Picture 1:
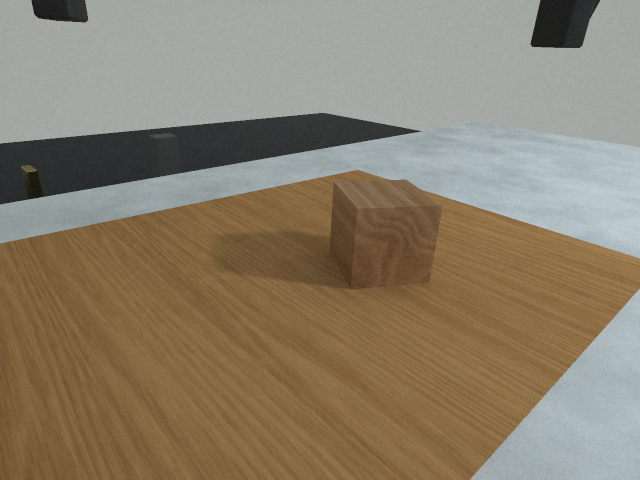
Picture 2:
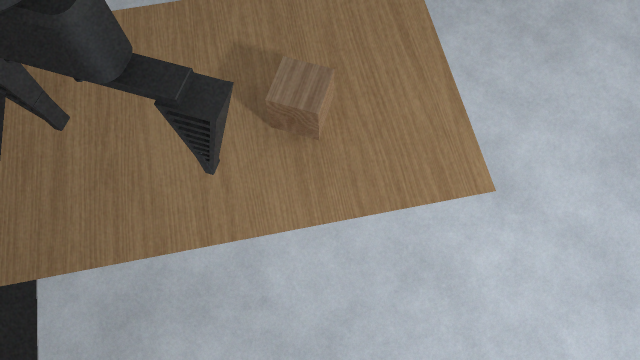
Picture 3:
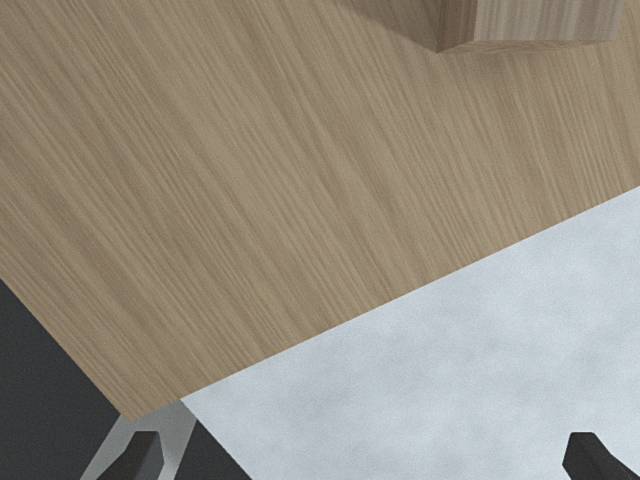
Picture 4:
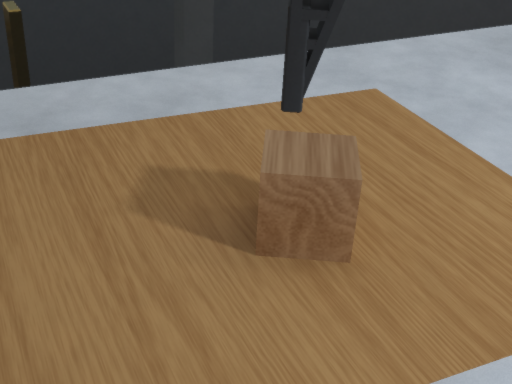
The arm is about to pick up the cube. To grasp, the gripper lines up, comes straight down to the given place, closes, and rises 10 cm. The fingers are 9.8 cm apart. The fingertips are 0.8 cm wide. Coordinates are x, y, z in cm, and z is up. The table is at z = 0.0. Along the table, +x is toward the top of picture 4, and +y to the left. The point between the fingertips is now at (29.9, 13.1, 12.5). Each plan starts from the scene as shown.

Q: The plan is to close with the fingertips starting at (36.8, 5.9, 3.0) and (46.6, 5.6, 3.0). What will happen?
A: It's held firmly, and lifts cleanly.

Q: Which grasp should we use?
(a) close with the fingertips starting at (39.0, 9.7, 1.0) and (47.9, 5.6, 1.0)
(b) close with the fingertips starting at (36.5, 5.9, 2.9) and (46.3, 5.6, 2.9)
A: (b)

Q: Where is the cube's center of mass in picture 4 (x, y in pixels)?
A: (306, 194)

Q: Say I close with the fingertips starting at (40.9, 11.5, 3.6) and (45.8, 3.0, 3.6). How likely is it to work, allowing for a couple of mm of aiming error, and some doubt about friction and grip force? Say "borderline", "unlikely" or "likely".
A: unlikely

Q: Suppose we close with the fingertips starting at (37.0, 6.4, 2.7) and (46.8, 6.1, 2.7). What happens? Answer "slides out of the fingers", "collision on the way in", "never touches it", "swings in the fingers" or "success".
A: success

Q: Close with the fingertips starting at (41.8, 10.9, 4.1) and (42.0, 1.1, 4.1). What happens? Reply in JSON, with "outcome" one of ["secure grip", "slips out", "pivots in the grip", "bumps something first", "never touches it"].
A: {"outcome": "secure grip"}

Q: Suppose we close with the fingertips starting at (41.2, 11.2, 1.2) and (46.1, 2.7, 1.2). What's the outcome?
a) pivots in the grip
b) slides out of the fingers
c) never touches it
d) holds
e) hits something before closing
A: b

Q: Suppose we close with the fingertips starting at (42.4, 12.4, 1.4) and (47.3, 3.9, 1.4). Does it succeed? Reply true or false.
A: false

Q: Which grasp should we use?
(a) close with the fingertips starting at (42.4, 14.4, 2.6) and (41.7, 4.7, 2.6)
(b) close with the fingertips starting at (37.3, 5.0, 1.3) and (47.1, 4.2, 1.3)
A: (b)

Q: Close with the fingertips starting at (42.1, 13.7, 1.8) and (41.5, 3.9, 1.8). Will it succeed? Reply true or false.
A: false
